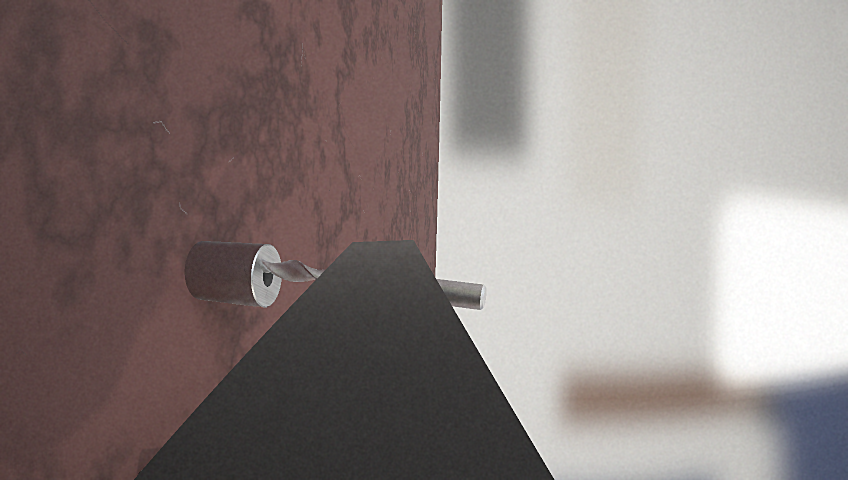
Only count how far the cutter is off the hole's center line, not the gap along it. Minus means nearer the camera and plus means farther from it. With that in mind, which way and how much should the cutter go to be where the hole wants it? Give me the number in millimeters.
+3.9 mm

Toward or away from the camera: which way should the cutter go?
Away from the camera

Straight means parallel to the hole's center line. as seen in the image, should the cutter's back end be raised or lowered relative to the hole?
it should be raised.

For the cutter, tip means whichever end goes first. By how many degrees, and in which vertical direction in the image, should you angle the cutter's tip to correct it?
4° down

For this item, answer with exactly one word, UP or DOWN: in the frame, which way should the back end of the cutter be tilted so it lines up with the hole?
UP

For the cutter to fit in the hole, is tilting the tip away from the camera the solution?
No

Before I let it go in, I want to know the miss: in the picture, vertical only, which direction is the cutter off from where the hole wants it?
Up

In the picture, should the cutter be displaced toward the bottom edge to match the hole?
Yes

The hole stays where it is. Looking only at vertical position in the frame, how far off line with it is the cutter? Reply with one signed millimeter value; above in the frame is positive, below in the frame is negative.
+3.0 mm
